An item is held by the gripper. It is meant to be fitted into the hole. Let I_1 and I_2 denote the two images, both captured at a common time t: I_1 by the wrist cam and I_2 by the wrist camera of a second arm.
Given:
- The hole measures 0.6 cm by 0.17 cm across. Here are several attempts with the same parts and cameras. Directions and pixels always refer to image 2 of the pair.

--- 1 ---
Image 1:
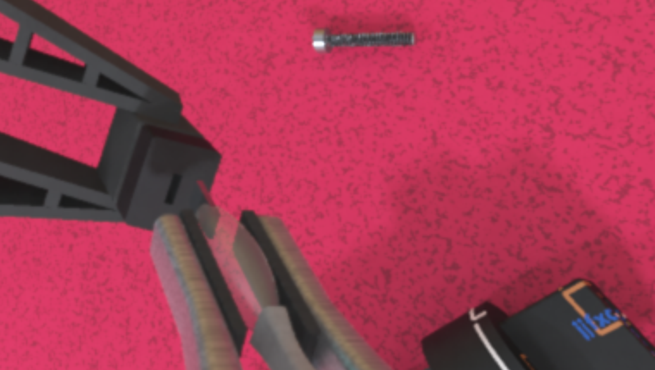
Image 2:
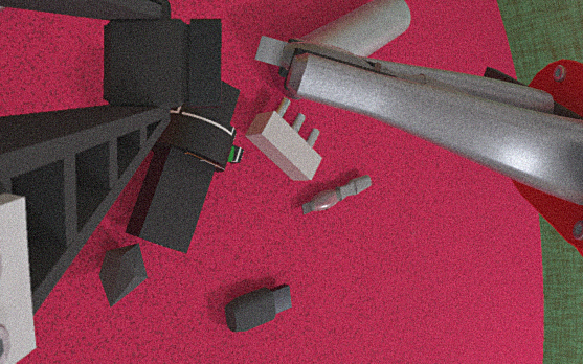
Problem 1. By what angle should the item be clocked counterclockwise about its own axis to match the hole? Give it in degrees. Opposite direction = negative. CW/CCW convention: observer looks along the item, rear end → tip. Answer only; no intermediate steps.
-11
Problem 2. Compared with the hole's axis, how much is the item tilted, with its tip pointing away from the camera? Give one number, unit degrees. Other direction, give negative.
-6
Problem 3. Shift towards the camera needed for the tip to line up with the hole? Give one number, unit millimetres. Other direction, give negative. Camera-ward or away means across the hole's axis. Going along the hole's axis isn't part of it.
0.2
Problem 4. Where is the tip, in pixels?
(258, 46)

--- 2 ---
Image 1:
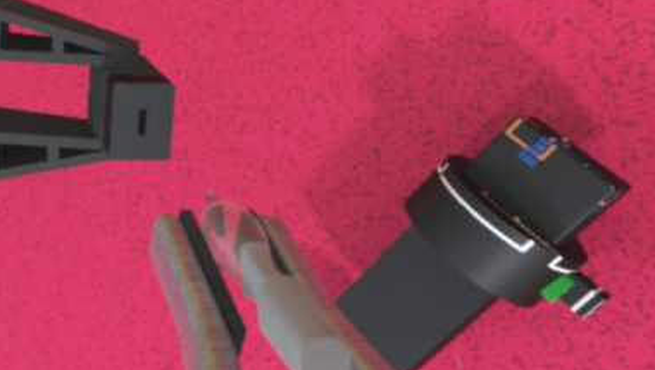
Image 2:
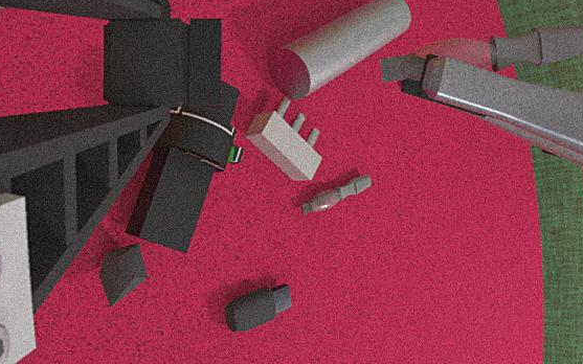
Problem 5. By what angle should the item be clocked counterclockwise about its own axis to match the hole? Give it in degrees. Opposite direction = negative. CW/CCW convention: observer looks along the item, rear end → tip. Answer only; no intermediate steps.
-5
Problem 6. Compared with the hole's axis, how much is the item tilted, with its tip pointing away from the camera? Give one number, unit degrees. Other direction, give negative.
9
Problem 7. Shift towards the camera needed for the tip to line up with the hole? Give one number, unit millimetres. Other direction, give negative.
1.2
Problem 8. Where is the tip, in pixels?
(381, 70)
